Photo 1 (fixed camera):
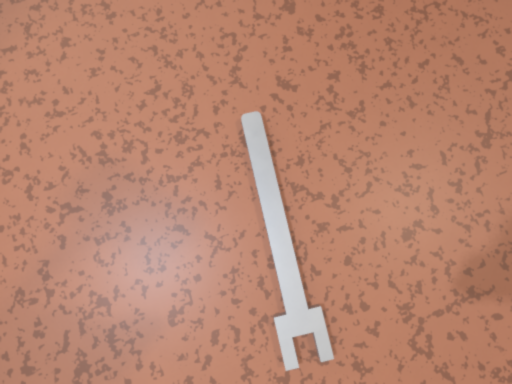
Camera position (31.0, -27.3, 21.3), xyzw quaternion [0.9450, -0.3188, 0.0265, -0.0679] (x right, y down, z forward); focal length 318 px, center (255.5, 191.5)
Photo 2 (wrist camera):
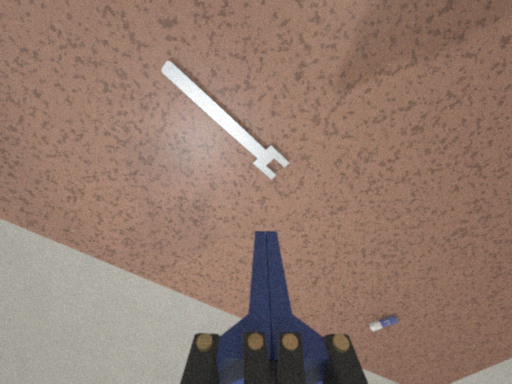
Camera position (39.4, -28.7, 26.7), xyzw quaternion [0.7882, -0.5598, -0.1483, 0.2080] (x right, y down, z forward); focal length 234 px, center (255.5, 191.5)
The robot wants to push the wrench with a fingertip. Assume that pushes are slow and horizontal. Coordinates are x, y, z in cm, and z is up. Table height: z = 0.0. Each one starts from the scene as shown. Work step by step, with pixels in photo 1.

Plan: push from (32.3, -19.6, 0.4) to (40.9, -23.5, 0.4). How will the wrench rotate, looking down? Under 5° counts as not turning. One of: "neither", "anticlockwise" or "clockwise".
Center of mass: (280, 243)
Path: (200, 135) to (334, 106)
Looking along the push, its line passes 8.3 cm left of the center of mass.
Pushing on the left turns it clockwise.
Answer: clockwise

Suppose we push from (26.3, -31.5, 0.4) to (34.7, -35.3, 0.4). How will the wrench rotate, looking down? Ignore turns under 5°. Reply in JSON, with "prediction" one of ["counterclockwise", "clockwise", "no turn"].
Center of mass: (280, 243)
Path: (234, 339) to (376, 304)
Looking along the push, its line passes 5.1 cm right of the center of mass.
Pushing on the right turns it counterclockwise.
Answer: {"prediction": "counterclockwise"}

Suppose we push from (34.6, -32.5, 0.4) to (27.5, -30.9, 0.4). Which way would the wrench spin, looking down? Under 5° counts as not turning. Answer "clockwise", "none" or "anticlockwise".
Center of mass: (280, 243)
Path: (347, 270) to (243, 319)
Looking along the push, its line passes 3.3 cm left of the center of mass.
Pushing on the left turns it clockwise.
Answer: clockwise
